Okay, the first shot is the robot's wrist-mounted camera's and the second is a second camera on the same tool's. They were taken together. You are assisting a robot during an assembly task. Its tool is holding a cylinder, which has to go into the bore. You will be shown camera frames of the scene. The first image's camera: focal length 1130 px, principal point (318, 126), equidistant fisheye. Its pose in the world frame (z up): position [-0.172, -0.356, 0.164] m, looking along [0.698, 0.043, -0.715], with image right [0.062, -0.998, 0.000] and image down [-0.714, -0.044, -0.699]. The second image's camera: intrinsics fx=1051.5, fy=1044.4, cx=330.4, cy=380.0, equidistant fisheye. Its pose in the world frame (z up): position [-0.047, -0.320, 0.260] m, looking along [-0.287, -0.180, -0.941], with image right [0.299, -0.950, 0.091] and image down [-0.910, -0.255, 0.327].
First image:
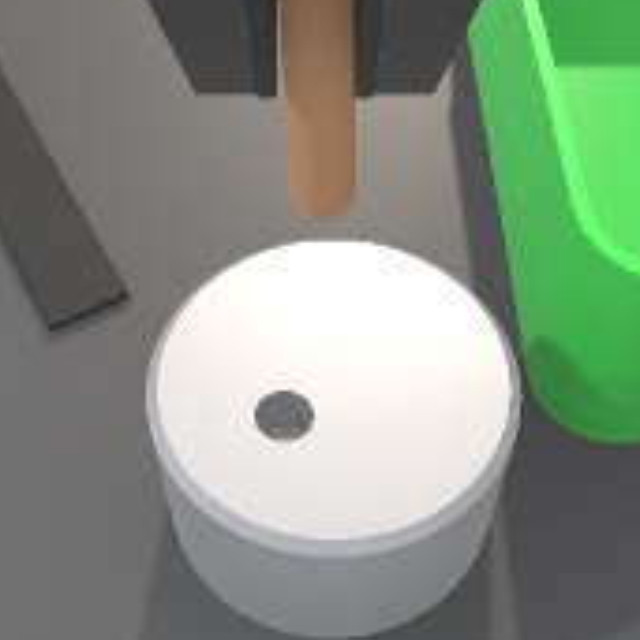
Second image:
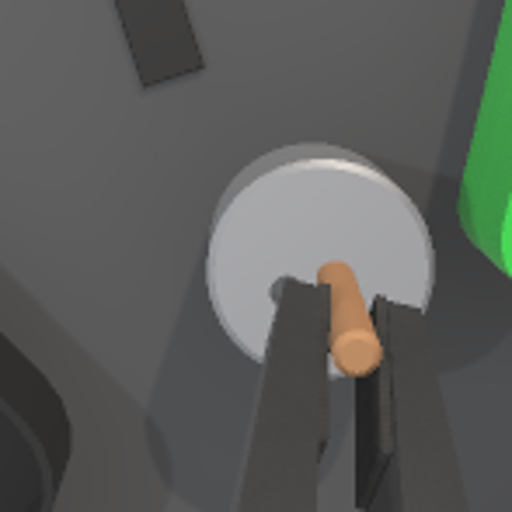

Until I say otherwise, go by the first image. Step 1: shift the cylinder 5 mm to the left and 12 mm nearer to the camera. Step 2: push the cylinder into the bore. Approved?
Yes. It's already straight, so go ahead.
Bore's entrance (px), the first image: (284, 415)
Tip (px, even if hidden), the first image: (323, 200)
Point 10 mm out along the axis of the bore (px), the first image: (282, 376)
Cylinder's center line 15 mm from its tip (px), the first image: (320, 109)
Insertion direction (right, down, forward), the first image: [0.00, 0.70, 0.71]
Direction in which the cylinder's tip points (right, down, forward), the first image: [0.03, 0.69, 0.72]
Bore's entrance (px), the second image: (287, 292)
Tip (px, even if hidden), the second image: (335, 278)
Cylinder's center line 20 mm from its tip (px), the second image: (342, 305)
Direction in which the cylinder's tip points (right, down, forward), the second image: [-0.06, -0.33, 0.94]
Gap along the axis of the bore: 30 mm
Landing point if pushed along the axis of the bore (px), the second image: (322, 246)
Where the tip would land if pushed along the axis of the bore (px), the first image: (322, 341)
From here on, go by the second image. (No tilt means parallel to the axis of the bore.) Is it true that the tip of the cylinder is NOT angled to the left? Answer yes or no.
yes
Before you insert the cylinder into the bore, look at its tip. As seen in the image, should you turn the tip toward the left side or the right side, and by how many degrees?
The left side, 2 degrees
